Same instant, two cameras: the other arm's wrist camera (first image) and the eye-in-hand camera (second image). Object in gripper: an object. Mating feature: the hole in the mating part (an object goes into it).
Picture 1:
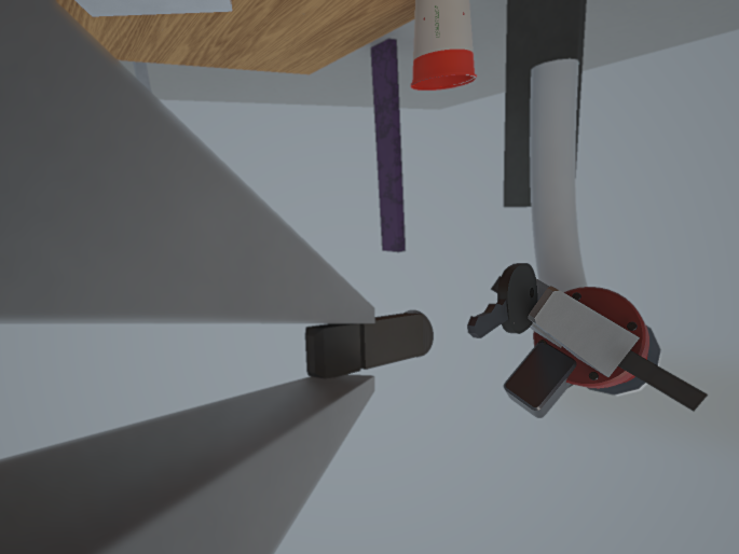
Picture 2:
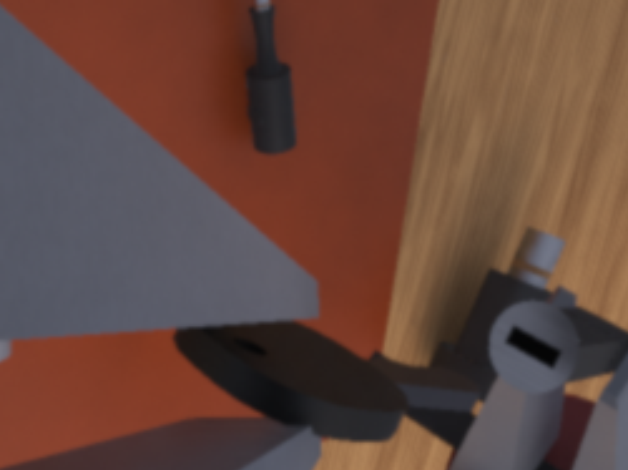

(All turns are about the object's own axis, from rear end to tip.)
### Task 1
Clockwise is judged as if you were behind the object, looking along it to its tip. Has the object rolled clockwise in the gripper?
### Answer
Yes
